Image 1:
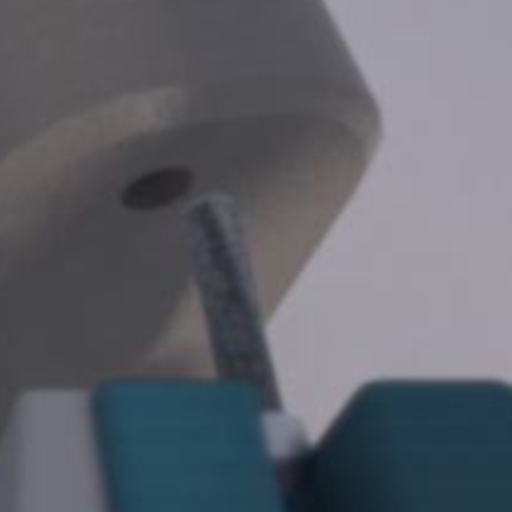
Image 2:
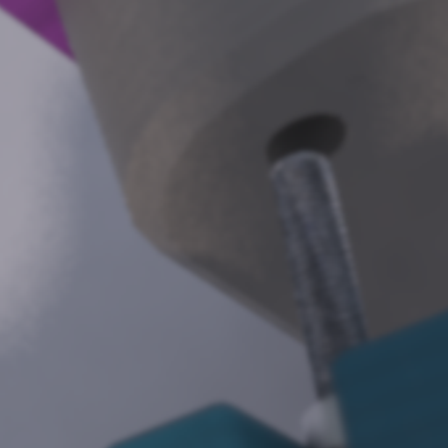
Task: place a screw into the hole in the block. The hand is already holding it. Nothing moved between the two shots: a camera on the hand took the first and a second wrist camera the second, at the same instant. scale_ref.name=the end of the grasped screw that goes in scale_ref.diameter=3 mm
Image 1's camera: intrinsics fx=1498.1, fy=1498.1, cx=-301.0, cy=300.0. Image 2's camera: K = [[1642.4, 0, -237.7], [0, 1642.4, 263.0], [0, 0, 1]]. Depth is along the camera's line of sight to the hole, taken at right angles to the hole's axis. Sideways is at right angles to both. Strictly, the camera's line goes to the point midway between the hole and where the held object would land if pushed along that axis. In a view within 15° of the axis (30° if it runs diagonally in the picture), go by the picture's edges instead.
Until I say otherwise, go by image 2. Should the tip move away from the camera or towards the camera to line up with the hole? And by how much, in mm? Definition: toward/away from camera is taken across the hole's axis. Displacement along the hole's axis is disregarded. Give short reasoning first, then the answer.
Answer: Image 2: tip at (300, 169), hole at (307, 144)
Image 1: tip at (208, 210), hole at (157, 191)
Let g be the gap along the axis, d the offset away from image 2's camera, and s the offset to the right in image 2
s ≈ -0.8 mm
In image 2 it looks 1.0 mm out along the axis: 0.8 g + 0.61 d = 1.0
In image 1 it looks 2.2 mm across the axis (right is positive): -0.7 d + 0.71 s = 2.2
Solving: g = 4.3 mm, d = -4.0 mm
=> 4.0 mm away

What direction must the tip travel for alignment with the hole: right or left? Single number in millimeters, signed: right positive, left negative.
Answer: 0.8

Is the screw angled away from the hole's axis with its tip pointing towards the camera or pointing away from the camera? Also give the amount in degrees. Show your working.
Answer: If it were straight, the screw would be seen about 53° from end-on
It's seen about 56° from end-on
Its tail end leans 56 - 53 = 3° away from the camera, so its tip points towards the camera
=> 3° towards
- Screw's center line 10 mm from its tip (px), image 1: (243, 363)
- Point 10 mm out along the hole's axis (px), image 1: (214, 332)
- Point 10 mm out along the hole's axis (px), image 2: (371, 286)
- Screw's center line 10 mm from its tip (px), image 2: (336, 336)
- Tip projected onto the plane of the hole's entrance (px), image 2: (273, 109)
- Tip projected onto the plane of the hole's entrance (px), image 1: (183, 150)

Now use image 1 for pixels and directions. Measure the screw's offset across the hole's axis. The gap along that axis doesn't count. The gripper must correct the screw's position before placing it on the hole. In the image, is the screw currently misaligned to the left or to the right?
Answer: To the right

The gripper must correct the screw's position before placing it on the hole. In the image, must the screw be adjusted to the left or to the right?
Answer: To the left
